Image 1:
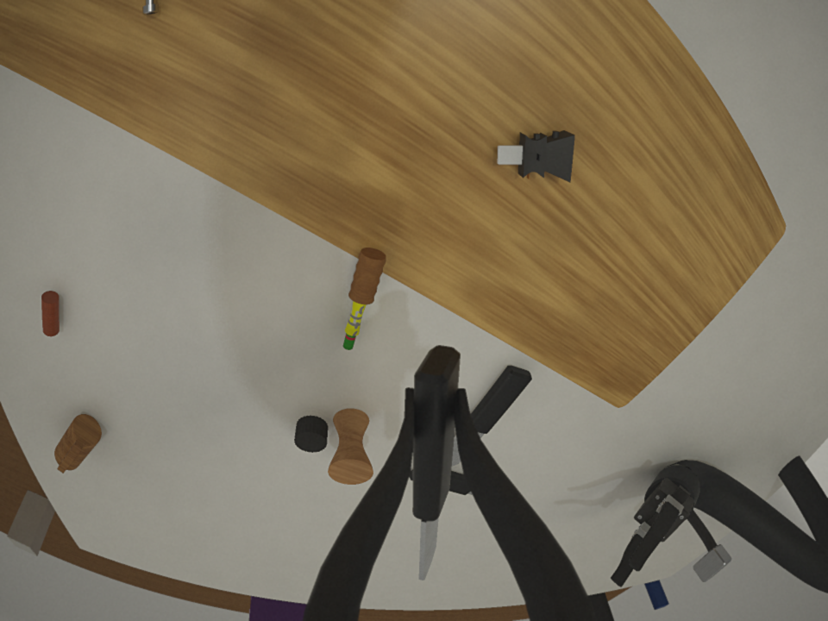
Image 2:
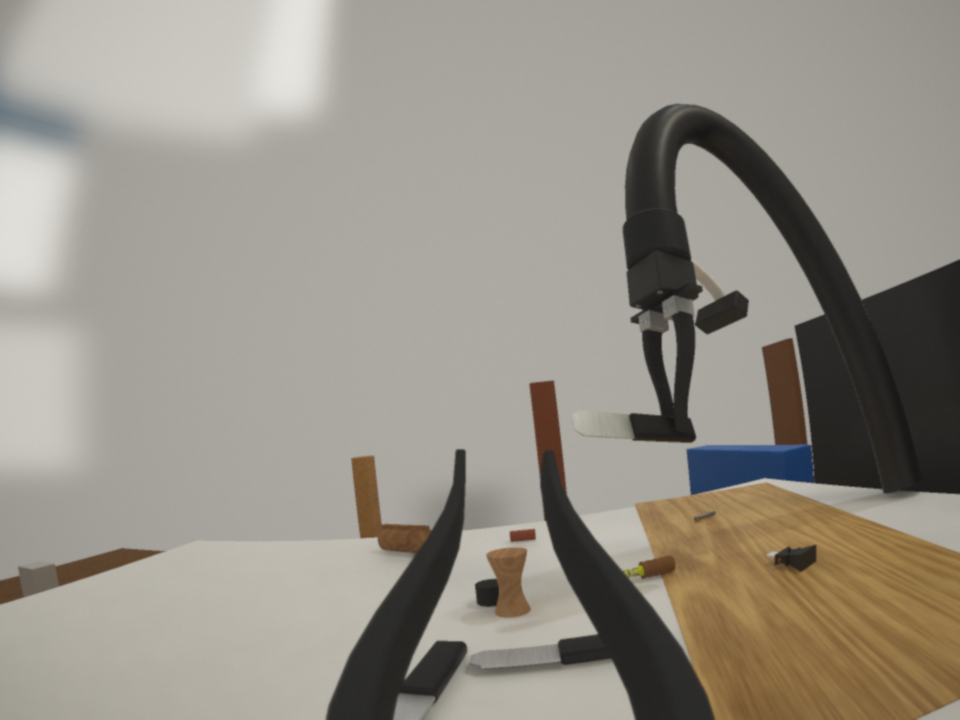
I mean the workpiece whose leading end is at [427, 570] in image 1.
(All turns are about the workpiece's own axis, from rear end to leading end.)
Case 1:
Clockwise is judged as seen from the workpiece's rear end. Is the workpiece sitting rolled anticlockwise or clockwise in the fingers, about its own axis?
Clockwise
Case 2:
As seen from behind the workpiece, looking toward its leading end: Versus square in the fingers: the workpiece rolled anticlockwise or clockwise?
Clockwise
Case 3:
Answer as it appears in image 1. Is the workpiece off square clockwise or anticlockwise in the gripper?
Clockwise
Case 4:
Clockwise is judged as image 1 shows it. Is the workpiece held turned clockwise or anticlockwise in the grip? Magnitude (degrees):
18° clockwise
